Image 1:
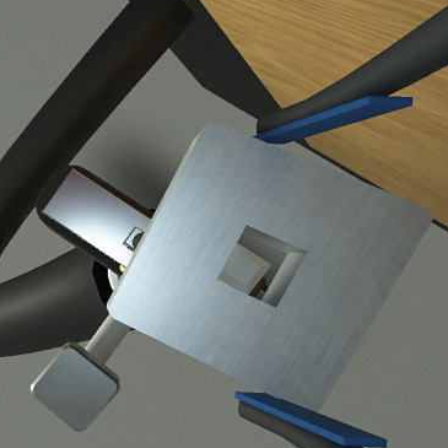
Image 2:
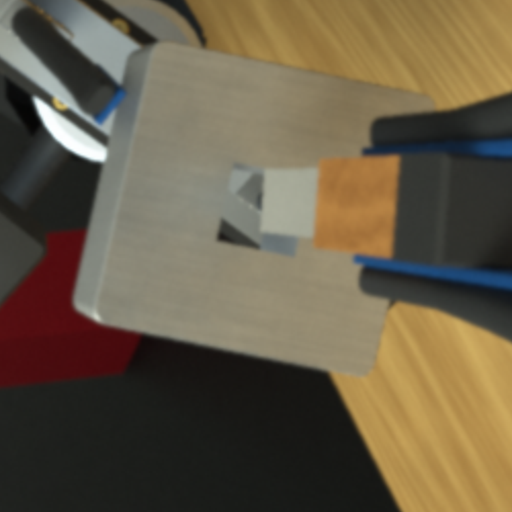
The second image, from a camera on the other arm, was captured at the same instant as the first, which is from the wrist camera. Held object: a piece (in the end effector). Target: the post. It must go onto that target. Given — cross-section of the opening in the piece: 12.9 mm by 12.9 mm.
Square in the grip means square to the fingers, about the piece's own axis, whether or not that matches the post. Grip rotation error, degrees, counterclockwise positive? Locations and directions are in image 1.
-24°
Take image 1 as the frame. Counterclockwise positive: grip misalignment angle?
-24°
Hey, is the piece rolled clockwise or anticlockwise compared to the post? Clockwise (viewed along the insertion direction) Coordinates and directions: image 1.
anticlockwise
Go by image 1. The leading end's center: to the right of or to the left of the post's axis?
left
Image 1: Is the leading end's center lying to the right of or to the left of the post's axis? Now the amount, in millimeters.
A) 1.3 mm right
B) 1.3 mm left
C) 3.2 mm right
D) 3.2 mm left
B
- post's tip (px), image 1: (243, 269)
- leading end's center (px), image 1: (245, 266)
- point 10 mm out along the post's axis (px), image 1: (253, 269)
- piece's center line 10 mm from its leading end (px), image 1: (256, 266)
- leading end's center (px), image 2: (264, 209)
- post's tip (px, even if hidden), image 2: (288, 201)
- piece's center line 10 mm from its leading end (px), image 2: (240, 207)
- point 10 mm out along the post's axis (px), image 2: (261, 200)
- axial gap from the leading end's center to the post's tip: 8.4 mm
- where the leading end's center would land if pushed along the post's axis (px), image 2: (286, 211)
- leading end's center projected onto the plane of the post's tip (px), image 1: (237, 266)
